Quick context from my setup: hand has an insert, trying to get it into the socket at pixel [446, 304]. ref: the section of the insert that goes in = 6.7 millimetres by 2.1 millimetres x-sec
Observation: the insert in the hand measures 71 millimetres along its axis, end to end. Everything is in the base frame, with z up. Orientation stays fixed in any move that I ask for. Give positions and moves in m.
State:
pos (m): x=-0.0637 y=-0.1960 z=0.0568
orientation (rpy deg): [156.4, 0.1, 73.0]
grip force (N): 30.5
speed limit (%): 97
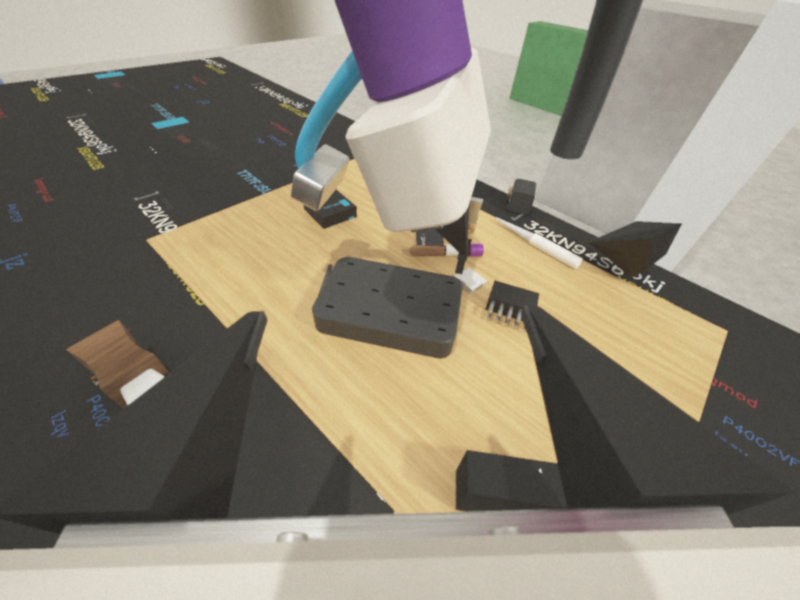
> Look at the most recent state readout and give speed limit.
97%
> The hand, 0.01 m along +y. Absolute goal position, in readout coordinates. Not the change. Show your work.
Now at x=-0.0637 y=-0.1960 z=0.0568
Move by x=0.0000 y=0.0100 z=0.0000
x: -0.0637 + 0.0000 = -0.0637
y: -0.1960 + 0.0100 = -0.1860
z: 0.0568 + 0.0000 = 0.0568
Final answer: x=-0.0637 y=-0.1860 z=0.0568
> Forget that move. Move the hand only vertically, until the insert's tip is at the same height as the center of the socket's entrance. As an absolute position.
x=-0.0637 y=-0.1960 z=0.0474
